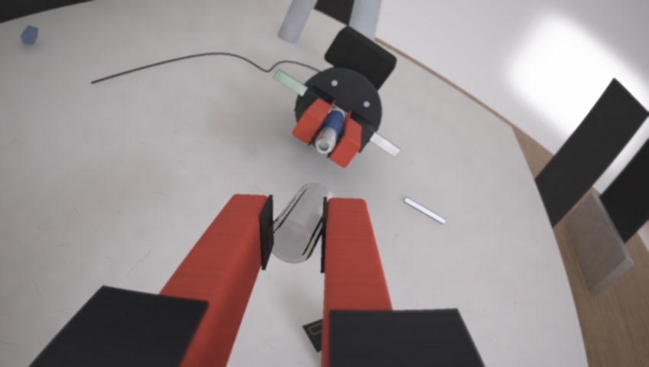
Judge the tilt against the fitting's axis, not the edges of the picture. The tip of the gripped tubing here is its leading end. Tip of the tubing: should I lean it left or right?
Left.
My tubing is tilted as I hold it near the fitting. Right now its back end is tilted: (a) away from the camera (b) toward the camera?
a
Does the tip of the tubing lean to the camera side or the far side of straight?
It leans to the camera side, by 2°.
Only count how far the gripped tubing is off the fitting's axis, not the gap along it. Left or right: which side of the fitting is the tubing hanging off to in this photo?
right
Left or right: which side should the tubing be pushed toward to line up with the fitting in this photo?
left
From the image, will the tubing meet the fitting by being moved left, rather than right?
Yes
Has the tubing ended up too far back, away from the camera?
Yes
